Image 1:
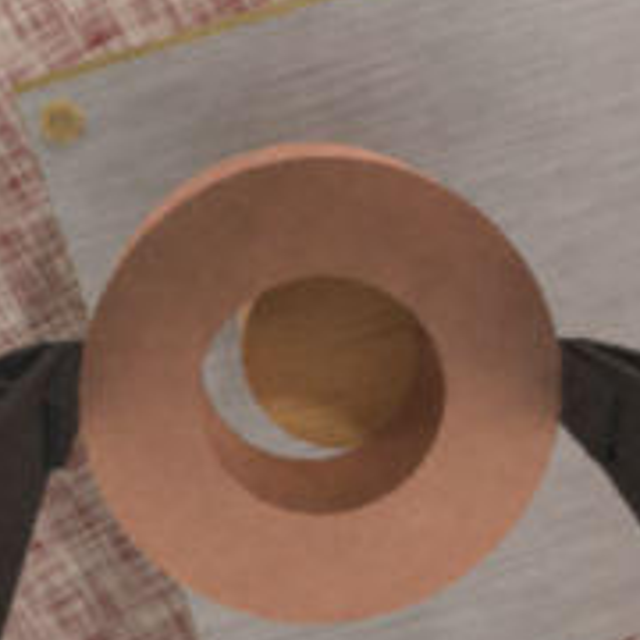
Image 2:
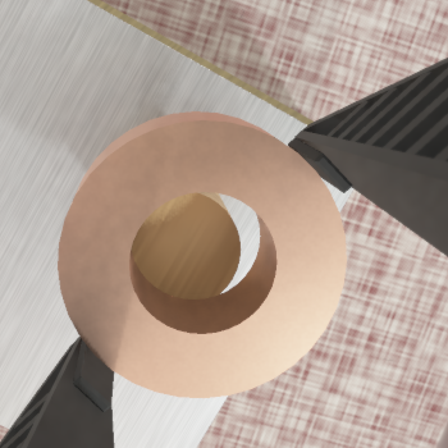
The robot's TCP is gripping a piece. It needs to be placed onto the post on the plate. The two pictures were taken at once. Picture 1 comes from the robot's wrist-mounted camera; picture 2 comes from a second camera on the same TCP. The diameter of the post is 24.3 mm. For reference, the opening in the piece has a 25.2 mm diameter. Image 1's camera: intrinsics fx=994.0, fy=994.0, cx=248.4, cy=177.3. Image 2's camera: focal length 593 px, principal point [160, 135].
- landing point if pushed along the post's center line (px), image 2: [194, 235]
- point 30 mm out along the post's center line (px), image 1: [389, 456]
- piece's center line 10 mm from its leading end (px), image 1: [318, 383]
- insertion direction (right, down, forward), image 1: [-0.03, -0.14, 0.99]
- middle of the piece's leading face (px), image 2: [195, 237]
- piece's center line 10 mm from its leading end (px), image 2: [200, 255]
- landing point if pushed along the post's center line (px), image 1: [308, 351]
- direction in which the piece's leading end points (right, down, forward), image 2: [-0.04, -0.15, 0.99]
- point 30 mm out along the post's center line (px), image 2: [192, 318]
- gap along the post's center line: 1.3 mm
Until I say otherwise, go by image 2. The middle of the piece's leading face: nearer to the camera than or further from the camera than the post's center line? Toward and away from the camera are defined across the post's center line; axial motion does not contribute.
nearer
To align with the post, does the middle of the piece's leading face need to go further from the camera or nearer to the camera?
further
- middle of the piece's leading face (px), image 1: [309, 354]
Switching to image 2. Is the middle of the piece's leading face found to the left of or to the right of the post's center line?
right
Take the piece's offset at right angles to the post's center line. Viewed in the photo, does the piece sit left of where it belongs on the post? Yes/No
No
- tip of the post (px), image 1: [345, 350]
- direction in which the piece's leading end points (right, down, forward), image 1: [-0.03, -0.13, 0.99]
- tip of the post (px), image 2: [179, 250]
